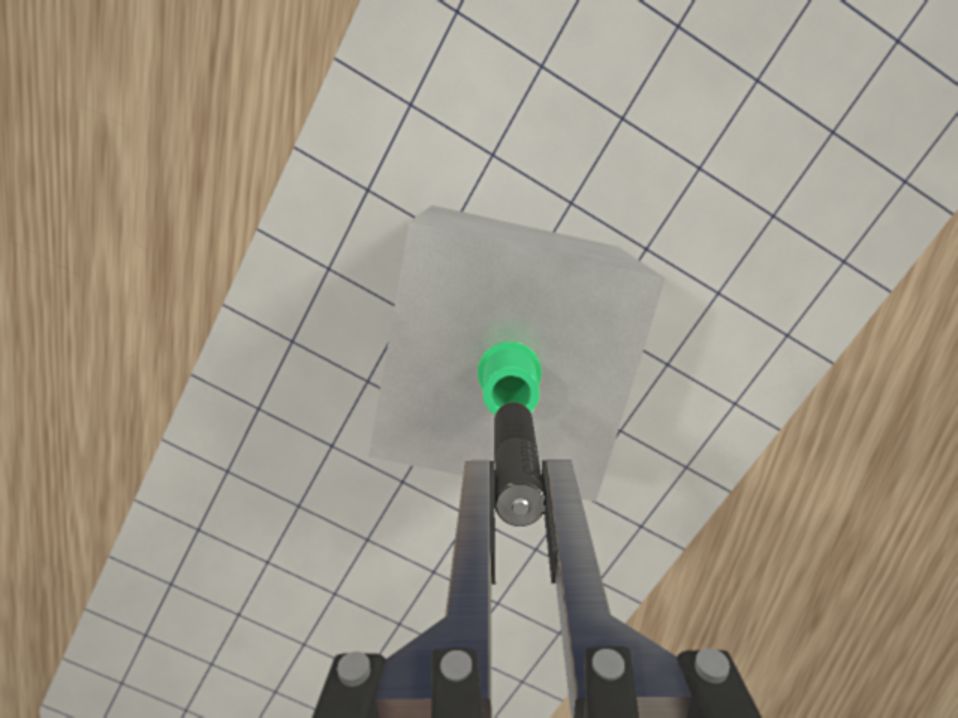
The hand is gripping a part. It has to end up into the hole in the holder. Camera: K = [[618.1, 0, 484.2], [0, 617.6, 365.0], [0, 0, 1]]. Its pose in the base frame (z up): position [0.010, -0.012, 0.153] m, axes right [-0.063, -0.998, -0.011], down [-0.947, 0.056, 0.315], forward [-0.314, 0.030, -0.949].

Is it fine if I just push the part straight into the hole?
Yes. It's lined up and straight, so guide it straight in.
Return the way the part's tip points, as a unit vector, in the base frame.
[0.00, 0.00, -1.00]
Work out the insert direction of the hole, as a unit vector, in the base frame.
[0.00, 0.00, -1.00]
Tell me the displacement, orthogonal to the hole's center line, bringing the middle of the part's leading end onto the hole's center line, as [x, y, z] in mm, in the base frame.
[0.3, 0.0, 0.0]
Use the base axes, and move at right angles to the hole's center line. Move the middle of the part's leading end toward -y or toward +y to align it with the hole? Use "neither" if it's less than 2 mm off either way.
neither
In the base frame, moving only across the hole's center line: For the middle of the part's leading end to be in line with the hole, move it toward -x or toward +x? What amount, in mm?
0.3 mm +x
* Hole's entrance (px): (511, 394)
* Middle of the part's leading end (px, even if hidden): (513, 419)
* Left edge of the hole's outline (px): (491, 395)
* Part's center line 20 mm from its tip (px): (516, 452)
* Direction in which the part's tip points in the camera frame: [0.01, -0.31, 0.95]
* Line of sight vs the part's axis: 23 degrees
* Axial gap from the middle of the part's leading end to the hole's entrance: 18.5 mm
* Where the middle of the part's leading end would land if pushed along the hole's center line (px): (511, 395)
